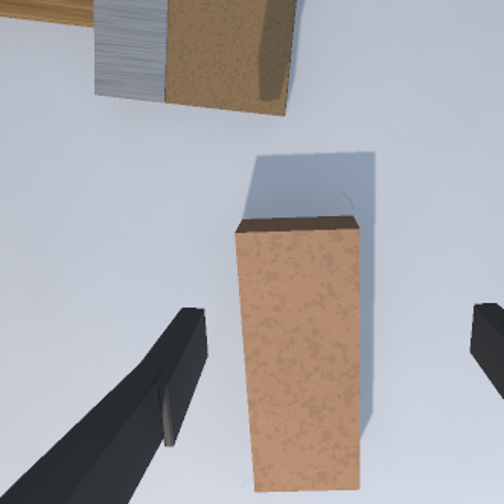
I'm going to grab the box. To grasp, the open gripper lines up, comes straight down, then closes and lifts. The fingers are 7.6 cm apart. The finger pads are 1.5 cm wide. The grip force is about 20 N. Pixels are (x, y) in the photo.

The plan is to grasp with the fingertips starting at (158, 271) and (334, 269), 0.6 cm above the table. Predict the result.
A finger hits the box on the way in.
